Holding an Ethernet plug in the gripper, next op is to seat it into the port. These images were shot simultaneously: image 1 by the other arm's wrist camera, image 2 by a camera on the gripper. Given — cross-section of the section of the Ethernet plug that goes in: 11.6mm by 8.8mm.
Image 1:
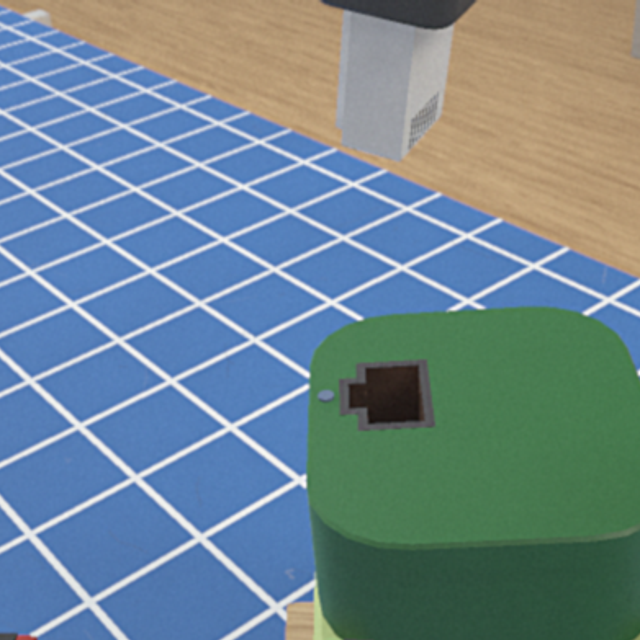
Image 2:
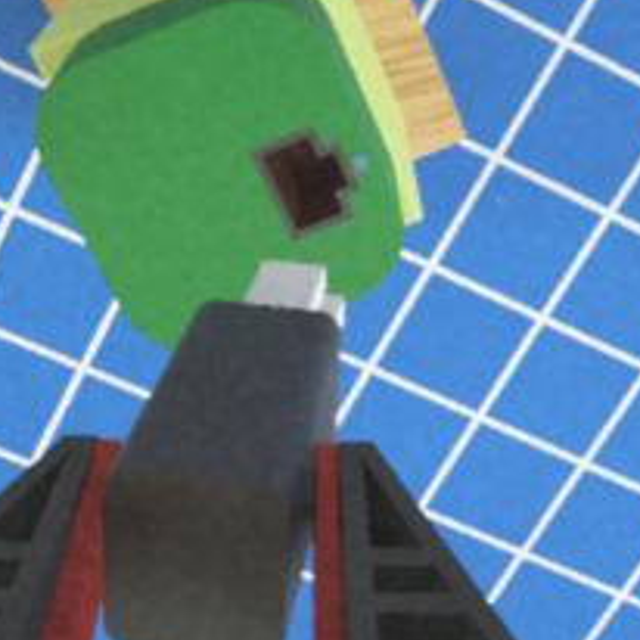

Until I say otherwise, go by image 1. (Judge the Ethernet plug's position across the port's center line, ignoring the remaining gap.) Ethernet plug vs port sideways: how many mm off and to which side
1.0 mm, right

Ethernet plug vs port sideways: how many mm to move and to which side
1.0 mm, left

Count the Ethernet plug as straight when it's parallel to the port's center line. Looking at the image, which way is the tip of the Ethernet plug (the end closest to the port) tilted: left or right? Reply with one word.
left

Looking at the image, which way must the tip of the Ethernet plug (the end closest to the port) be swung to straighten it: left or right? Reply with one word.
right

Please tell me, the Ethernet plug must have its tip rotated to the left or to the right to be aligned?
To the right.

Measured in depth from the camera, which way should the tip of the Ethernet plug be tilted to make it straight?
Toward the camera

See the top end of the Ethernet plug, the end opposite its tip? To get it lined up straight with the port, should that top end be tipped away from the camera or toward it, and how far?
Away from the camera, 5 degrees.

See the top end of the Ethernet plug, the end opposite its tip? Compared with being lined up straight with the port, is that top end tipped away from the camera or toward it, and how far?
Toward the camera, 5 degrees.

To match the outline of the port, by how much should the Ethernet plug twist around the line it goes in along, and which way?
Anticlockwise, 25°.
